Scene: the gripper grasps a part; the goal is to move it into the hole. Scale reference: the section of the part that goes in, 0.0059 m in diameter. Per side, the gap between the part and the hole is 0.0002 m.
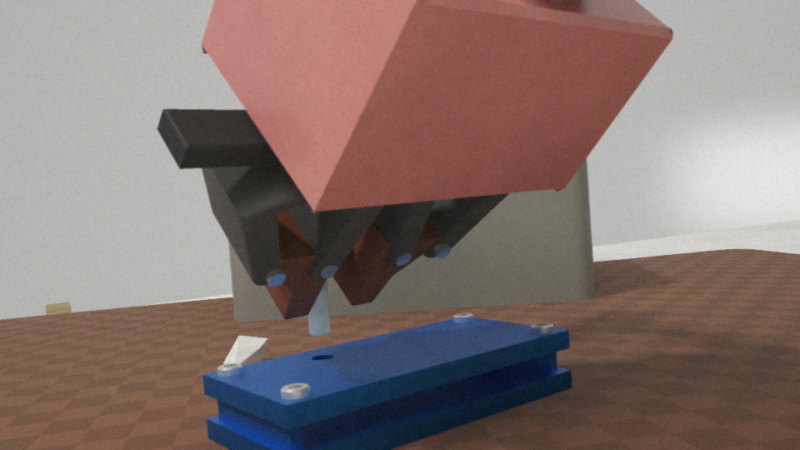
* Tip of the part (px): (319, 334)
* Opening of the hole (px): (322, 357)
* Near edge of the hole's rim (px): (322, 359)
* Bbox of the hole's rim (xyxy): [311, 354, 333, 360]
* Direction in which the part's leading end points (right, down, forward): [0.06, 1.00, 0.01]
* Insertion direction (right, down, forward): [0.07, 1.00, 0.05]
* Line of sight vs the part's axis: 82°
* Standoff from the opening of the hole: 6.7 mm
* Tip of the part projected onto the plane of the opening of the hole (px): (321, 358)
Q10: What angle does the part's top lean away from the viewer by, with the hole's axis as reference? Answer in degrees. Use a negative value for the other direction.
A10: +2
